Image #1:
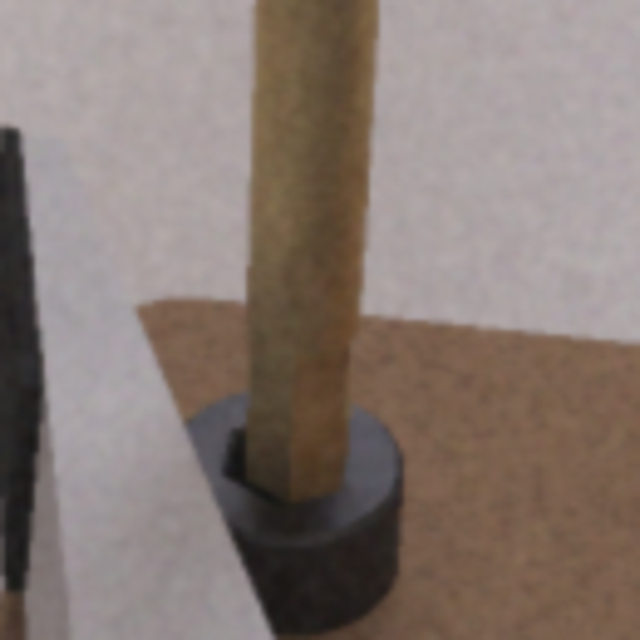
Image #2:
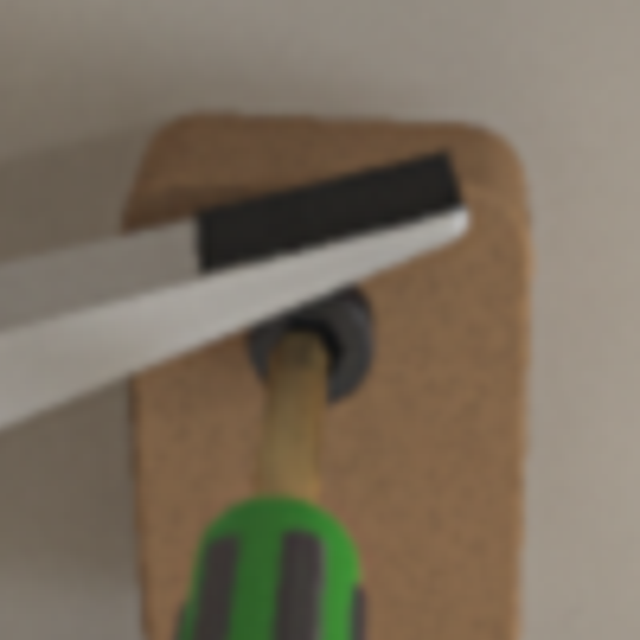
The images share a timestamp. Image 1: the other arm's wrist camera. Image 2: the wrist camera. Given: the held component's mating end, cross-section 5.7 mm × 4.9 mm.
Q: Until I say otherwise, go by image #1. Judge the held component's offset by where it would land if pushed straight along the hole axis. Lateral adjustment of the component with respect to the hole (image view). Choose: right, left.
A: Left
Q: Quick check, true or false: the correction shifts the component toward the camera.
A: False
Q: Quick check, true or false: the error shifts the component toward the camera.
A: True
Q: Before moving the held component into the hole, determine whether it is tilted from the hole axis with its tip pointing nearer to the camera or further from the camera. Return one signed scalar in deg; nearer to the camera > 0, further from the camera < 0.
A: 1
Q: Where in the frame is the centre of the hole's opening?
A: [285, 459]
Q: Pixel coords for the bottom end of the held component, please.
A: [297, 472]
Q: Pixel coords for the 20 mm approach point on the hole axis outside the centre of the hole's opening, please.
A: [295, 143]
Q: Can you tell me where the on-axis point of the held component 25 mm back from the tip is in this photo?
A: [314, 63]
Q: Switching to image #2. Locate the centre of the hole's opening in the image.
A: [310, 349]
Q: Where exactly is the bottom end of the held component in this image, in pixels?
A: [299, 356]
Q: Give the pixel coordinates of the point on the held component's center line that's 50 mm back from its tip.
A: [276, 580]
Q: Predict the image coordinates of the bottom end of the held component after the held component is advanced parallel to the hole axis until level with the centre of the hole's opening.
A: [299, 355]
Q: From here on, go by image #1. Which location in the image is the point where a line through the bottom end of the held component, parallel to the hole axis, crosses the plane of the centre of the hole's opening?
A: [296, 474]
